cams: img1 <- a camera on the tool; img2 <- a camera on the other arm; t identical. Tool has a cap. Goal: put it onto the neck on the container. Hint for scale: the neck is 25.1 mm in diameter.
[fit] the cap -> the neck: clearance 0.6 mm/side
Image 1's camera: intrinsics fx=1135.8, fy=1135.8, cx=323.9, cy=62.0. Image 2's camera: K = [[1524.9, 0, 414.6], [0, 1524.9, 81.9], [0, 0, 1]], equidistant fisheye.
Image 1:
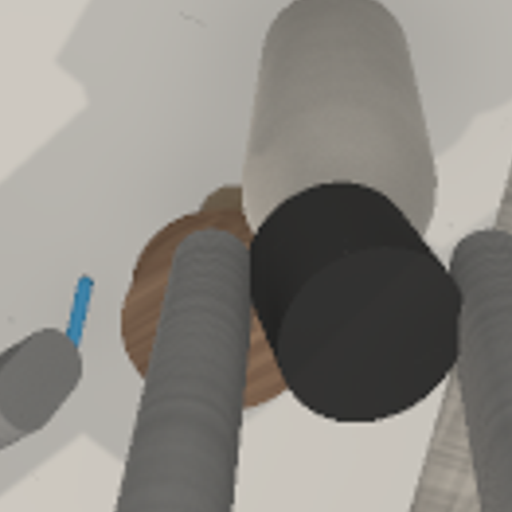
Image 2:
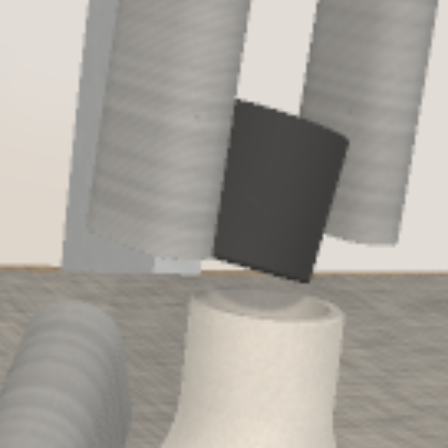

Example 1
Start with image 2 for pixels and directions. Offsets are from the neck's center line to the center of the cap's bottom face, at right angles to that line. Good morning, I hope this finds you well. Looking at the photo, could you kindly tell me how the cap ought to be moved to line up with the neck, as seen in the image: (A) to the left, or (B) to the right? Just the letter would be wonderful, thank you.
B
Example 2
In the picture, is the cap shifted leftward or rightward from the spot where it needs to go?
It's shifted leftward.
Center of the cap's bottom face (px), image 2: (222, 259)
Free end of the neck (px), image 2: (268, 303)
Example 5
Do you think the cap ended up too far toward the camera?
No
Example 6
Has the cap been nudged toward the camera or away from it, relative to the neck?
Away from it
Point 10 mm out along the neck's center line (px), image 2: (274, 243)
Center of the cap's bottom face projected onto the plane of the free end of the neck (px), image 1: (330, 246)
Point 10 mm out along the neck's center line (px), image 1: (343, 323)
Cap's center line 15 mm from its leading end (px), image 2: (247, 172)
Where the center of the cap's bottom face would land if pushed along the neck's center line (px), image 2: (219, 292)
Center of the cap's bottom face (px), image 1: (330, 262)
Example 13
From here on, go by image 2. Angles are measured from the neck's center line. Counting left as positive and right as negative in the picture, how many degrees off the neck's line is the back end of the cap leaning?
-9.6°
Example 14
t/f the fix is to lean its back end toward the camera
true
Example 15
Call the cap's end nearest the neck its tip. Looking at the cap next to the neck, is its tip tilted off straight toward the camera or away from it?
Its tip is tilted off toward the camera.
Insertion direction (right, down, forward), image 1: [0.00, -0.32, 0.95]
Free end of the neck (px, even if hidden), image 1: (342, 293)
